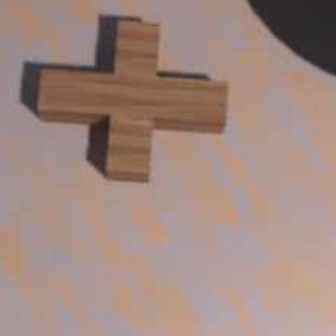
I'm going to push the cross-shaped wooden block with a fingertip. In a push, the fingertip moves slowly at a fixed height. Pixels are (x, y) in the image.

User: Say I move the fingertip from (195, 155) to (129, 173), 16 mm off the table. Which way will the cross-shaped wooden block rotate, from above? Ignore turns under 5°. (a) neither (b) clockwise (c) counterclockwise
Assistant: b
